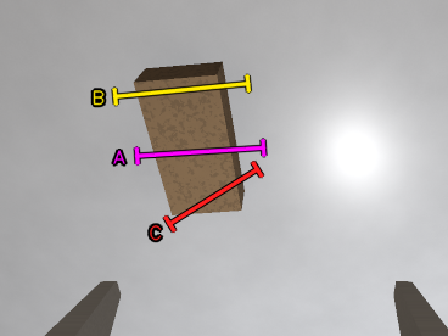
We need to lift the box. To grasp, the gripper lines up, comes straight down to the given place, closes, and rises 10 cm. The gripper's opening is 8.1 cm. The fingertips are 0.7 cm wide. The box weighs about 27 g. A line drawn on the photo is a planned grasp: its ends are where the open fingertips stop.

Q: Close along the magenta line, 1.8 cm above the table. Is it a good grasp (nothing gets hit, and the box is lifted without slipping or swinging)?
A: Yes
